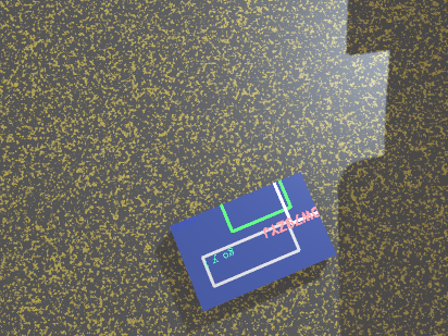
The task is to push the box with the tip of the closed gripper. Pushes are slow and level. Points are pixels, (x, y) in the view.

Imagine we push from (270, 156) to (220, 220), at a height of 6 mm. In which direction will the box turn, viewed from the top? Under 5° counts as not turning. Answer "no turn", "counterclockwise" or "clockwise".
counterclockwise
